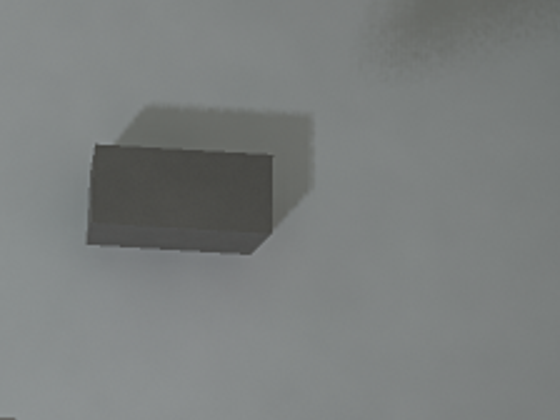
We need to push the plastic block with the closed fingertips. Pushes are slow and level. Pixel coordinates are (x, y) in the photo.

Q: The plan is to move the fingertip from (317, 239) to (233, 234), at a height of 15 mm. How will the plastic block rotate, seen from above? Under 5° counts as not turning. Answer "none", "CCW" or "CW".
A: CW
